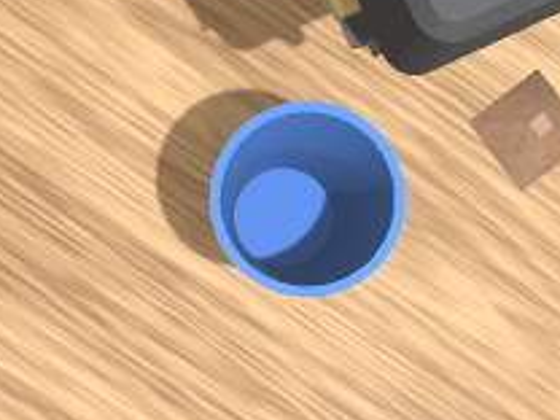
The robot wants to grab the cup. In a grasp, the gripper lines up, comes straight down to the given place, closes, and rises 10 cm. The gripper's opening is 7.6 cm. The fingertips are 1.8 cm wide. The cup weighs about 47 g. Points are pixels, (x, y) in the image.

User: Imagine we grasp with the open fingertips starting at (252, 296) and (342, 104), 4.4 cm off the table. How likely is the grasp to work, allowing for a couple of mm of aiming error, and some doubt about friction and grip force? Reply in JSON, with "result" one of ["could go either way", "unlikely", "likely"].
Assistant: {"result": "likely"}
